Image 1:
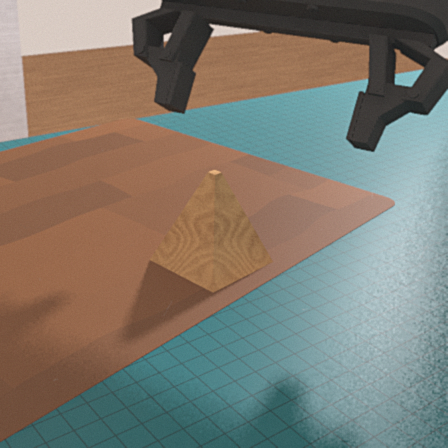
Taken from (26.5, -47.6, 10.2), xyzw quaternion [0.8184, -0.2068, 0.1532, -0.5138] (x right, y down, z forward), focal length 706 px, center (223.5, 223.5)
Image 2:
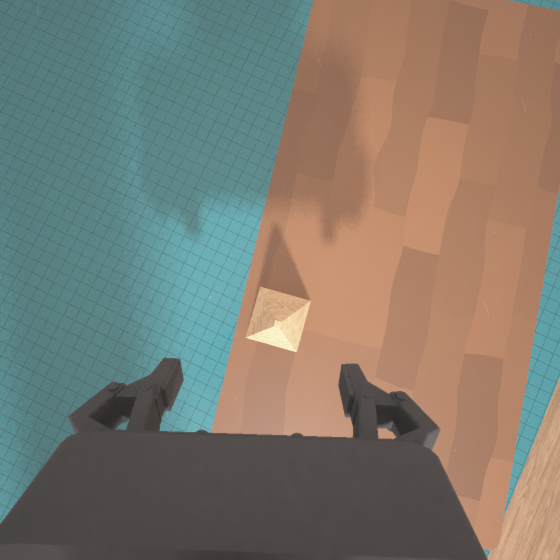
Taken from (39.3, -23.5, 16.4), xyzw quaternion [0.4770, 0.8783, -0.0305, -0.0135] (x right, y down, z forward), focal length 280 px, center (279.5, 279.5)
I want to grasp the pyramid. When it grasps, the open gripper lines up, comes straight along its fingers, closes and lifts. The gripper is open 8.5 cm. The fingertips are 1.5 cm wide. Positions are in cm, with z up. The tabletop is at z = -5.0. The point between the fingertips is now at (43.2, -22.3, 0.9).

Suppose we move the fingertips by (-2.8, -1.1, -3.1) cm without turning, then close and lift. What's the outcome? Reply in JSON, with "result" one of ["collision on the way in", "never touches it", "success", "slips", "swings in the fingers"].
{"result": "success"}

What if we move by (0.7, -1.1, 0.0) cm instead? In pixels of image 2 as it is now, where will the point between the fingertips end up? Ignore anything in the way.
(236, 370)

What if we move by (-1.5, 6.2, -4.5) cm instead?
(352, 385)

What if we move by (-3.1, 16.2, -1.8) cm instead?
(522, 472)

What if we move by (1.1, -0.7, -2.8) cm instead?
(245, 368)

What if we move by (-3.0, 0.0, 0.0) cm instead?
(290, 325)

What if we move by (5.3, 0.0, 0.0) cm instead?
(206, 456)

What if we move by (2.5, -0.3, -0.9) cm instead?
(232, 402)

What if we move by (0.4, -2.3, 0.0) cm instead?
(222, 354)
